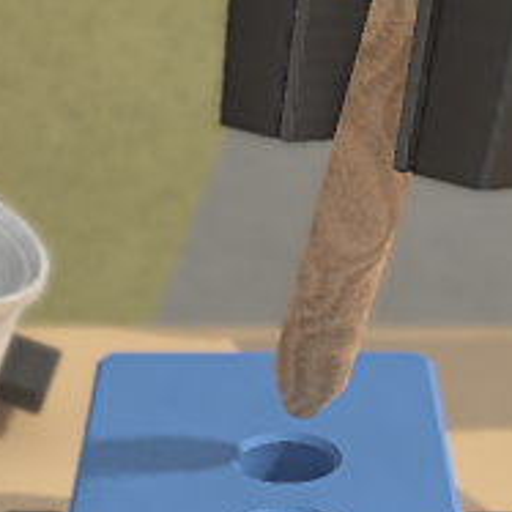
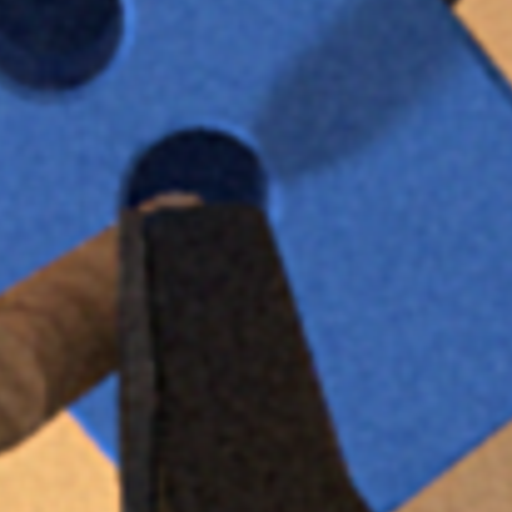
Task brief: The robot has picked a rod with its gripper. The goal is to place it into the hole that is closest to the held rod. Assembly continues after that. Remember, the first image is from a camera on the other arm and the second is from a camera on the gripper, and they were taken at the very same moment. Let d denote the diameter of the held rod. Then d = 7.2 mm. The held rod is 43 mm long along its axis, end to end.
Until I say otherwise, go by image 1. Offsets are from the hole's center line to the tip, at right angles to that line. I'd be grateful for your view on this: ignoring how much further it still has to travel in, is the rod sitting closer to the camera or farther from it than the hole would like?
farther
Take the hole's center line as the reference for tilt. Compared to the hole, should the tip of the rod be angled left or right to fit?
Right.
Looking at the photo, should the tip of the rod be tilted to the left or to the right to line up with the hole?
To the right.
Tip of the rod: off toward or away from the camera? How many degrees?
Away, 14.2°
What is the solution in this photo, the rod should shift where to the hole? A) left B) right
A
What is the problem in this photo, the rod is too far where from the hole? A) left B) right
B
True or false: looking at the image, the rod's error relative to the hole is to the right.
True
